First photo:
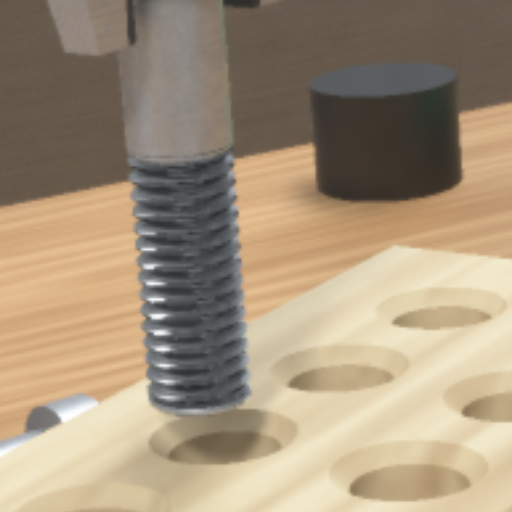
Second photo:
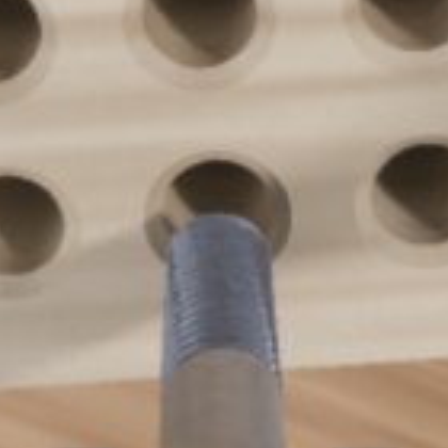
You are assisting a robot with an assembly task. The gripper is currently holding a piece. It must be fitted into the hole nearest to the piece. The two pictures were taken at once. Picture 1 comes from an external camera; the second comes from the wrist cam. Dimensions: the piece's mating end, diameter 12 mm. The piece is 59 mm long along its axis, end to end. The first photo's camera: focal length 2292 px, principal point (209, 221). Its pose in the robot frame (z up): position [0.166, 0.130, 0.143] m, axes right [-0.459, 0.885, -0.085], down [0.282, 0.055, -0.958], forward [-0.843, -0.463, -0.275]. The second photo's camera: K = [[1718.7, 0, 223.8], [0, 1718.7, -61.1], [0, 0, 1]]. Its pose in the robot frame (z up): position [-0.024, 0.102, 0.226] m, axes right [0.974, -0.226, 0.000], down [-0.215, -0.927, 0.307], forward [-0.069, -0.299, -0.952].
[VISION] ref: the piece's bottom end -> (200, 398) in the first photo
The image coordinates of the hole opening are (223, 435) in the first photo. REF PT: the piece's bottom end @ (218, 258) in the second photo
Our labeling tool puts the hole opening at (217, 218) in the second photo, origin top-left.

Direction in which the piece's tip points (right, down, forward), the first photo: [0.07, 0.95, 0.30]
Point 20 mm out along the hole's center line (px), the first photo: (208, 267)
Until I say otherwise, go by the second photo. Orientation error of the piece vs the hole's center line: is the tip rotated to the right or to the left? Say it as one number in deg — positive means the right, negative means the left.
-1
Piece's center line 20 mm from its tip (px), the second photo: (220, 349)
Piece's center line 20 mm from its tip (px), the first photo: (186, 231)
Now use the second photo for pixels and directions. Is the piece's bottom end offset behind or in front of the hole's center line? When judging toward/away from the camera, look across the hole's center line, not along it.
Behind
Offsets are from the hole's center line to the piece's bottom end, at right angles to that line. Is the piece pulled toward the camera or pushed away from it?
pushed
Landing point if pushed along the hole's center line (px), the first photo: (203, 431)
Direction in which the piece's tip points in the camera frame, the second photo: [-0.01, -0.28, 0.96]
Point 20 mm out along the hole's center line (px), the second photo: (216, 308)
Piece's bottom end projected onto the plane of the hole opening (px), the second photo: (218, 242)
